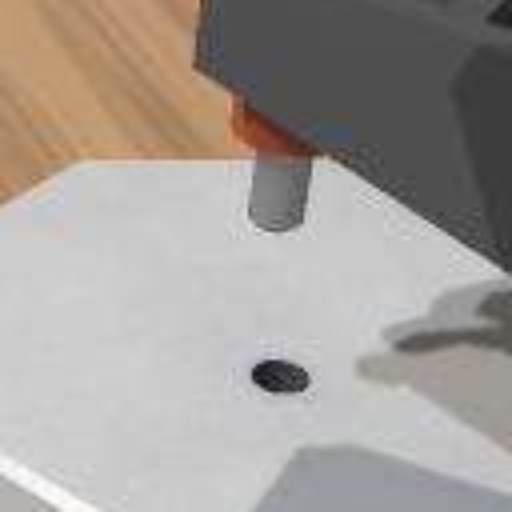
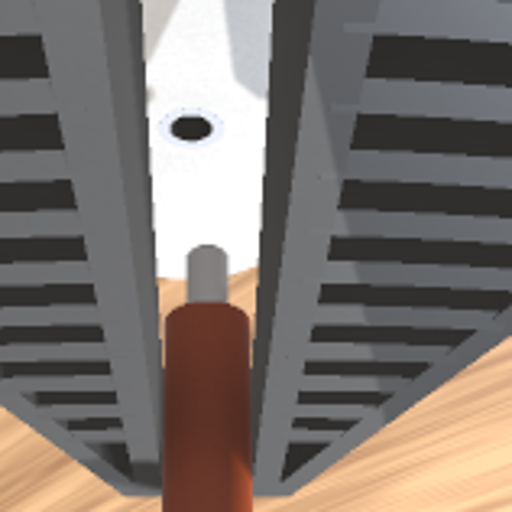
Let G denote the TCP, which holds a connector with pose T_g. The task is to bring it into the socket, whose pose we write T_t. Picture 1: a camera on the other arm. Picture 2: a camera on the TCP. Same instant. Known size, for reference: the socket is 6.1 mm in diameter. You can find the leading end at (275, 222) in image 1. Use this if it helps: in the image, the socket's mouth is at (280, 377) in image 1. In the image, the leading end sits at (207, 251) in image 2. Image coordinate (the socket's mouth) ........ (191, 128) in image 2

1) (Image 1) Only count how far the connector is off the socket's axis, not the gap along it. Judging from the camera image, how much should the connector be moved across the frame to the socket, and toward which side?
2.8 mm toward the right
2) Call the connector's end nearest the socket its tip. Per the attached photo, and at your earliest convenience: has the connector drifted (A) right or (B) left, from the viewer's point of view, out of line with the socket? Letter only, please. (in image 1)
B
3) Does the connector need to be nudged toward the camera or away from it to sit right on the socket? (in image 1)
Away from it
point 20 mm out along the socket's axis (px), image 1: (305, 216)
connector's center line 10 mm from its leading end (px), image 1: (287, 136)
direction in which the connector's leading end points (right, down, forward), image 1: [0.02, 0.83, 0.55]
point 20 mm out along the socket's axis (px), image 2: (190, 245)
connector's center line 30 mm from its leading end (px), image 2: (207, 456)
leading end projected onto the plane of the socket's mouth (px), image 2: (207, 137)
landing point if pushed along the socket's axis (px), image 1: (251, 380)
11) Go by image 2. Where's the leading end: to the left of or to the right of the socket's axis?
right
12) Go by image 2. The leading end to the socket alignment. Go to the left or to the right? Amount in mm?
left, 2.3 mm
